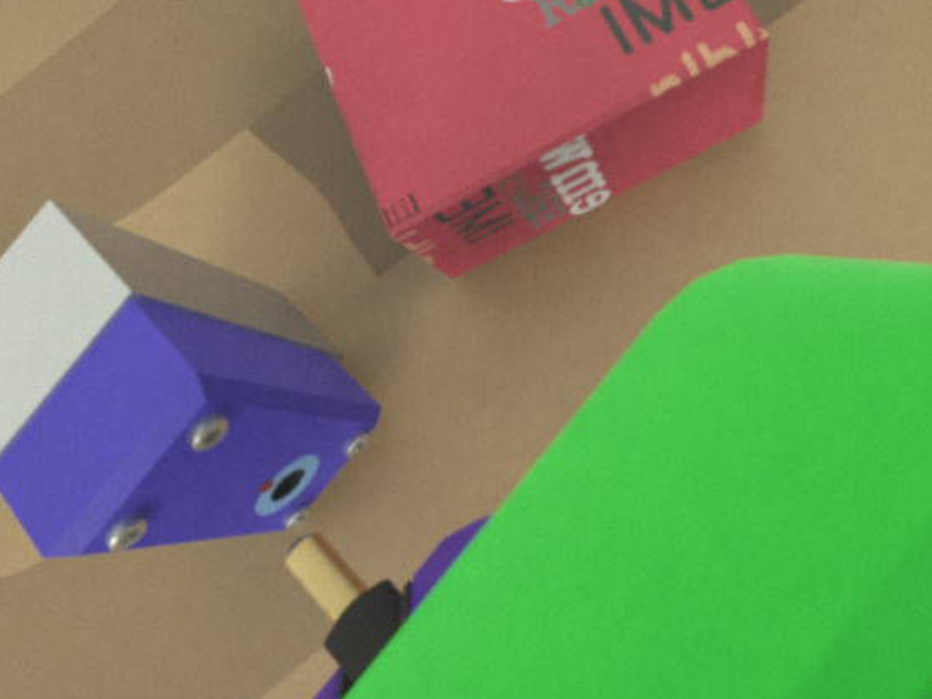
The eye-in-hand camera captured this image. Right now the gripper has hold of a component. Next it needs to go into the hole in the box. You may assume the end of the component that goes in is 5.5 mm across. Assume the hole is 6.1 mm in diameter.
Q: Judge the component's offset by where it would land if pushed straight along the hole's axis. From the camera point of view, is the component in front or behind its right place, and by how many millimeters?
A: In front, 11 mm

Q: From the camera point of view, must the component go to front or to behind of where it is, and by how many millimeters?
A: To behind, 11 mm

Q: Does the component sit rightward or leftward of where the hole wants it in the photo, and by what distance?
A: Leftward, 4 mm

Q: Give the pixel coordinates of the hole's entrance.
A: (287, 484)

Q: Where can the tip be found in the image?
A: (299, 544)

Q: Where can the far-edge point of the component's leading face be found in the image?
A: (302, 547)

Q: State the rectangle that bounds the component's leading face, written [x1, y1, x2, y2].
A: [286, 532, 311, 556]

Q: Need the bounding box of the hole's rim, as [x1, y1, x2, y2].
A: [270, 468, 304, 501]

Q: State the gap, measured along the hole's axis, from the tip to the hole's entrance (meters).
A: 0.011 m

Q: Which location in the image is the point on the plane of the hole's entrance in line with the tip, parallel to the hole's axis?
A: (246, 481)

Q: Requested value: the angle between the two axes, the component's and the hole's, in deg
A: 0.0°
